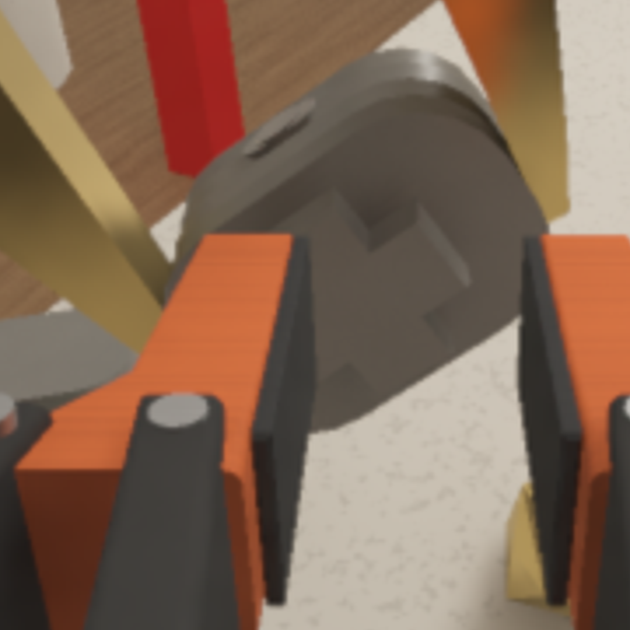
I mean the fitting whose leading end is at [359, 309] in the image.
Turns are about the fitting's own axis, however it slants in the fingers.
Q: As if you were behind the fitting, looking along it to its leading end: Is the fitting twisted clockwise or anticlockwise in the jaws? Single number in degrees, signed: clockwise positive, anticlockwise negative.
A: +9

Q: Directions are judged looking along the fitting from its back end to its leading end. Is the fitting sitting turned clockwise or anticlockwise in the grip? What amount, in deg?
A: 9 deg clockwise
